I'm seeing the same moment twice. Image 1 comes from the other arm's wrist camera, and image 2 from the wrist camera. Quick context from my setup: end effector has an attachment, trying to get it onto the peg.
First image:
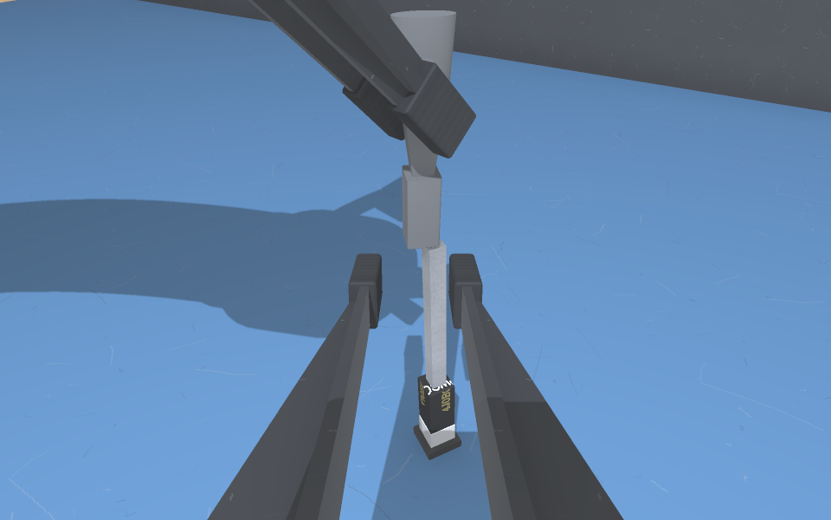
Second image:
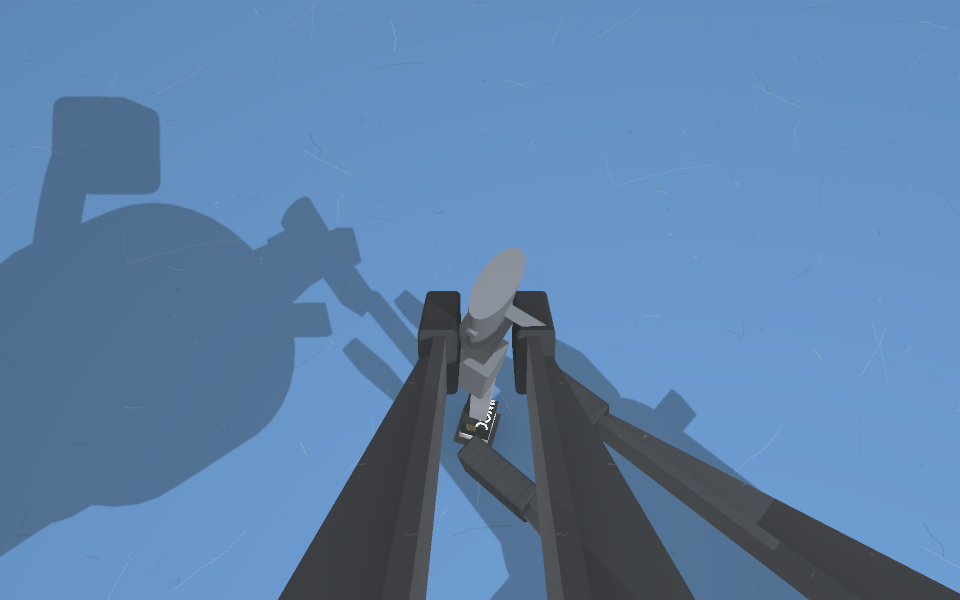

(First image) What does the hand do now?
Tilt the attachment's tail end 2 degrees to the left, pivoting on its leading end. Turn it 15 degrees anticlockwise, as seen from its tail end. Move the attachment 4 mm to the right. Then guide it straight on.
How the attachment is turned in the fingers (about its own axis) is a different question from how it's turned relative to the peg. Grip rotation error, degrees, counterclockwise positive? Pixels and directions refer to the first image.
-32°
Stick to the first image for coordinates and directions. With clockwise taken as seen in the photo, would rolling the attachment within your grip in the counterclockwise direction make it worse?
No
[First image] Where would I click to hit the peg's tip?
(433, 243)
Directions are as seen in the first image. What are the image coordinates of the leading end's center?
(420, 239)
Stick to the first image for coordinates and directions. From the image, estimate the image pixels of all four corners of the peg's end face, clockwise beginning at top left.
(421, 241), (437, 236), (446, 245), (429, 250)
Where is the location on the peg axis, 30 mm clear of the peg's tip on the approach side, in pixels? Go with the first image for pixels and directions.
(432, 155)
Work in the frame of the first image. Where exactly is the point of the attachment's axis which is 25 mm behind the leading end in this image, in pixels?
(421, 167)
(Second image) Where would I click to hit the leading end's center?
(475, 374)
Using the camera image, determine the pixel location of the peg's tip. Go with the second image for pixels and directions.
(486, 365)
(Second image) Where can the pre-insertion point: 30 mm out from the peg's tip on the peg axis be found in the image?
(490, 333)
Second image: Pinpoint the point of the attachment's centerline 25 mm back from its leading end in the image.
(481, 347)
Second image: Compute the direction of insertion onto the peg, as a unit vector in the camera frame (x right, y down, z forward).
[-0.04, 0.33, 0.94]
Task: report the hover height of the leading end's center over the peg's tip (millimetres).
1
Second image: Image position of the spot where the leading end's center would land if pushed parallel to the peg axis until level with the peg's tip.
(474, 375)
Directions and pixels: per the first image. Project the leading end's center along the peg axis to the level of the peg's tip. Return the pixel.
(420, 243)
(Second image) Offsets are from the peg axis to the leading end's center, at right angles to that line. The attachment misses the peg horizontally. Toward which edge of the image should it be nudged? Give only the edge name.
right
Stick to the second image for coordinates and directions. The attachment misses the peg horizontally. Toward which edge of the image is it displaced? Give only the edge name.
left
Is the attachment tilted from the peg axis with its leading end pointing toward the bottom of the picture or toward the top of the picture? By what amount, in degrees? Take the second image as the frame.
1 degree down
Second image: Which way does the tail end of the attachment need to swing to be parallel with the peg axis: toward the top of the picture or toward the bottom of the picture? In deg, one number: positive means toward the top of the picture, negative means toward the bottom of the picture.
-1
